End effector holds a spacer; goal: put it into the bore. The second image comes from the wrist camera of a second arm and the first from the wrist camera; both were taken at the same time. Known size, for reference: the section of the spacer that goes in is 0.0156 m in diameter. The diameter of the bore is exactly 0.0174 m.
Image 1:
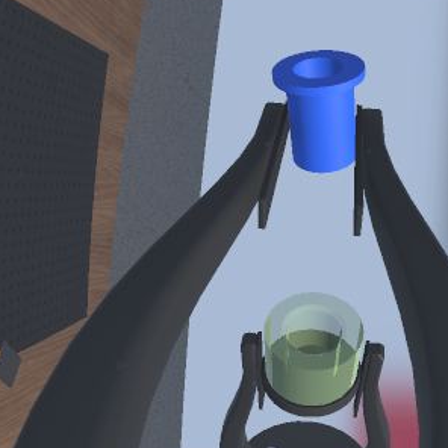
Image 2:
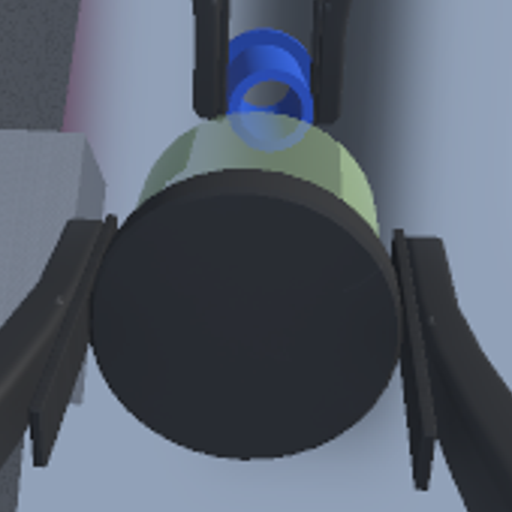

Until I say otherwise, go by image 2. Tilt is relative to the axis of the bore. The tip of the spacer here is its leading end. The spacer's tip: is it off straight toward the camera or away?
Toward, by 3°.
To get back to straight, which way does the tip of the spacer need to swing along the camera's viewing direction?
Away from the camera
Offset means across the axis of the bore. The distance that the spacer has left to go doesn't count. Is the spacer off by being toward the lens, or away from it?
Away from the lens, 5.7 mm.
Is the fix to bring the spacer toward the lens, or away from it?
Toward the lens, 5.7 mm.
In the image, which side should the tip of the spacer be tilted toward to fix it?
Left
